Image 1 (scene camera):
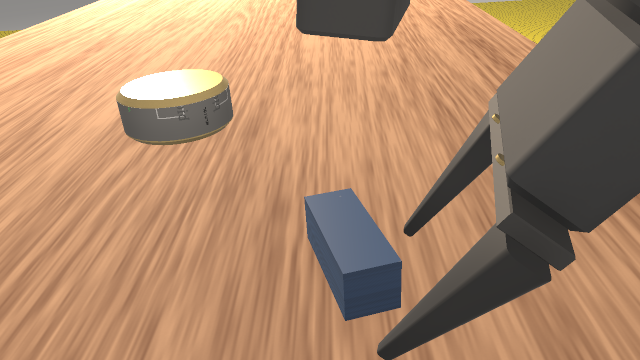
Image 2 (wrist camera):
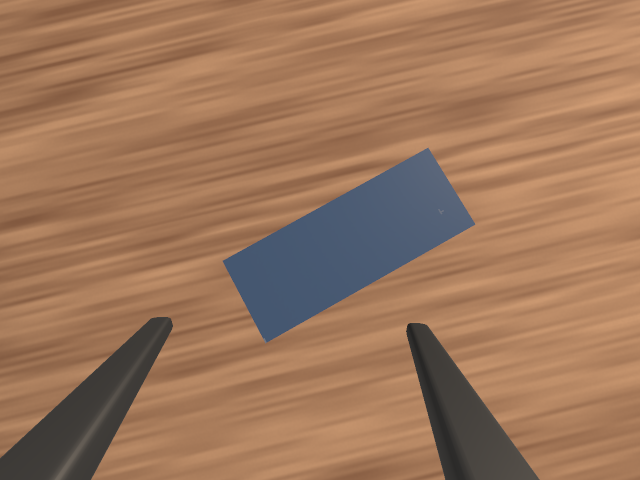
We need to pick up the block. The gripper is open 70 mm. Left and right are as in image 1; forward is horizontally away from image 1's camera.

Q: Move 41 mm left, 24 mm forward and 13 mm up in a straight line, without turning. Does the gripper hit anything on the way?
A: Yes
